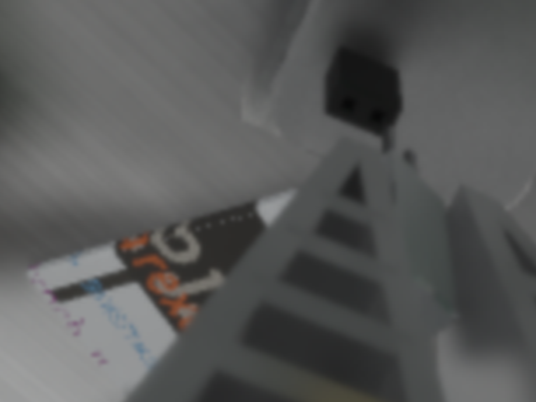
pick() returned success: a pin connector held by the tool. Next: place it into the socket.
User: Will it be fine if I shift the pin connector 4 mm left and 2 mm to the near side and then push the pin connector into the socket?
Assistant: Not yet. Twist the pin connector 25° counterclockwise, as seen from its tail end. Then make that move, and slide it straight in.
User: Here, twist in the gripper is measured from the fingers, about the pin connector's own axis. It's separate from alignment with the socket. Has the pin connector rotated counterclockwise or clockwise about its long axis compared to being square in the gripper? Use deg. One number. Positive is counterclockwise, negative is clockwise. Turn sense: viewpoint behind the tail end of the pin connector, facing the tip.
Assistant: -25
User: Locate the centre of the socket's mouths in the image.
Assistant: (363, 111)
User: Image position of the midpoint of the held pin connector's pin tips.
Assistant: (399, 142)
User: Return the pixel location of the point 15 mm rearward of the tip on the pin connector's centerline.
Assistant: (404, 221)
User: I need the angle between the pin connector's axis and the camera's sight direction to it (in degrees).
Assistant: 29°
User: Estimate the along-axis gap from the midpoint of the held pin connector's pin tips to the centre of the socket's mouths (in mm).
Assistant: 4 mm
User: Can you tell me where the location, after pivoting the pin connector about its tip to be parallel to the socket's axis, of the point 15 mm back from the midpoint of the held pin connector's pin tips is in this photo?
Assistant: (406, 216)
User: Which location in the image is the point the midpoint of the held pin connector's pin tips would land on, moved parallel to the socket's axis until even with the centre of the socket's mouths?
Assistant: (397, 126)
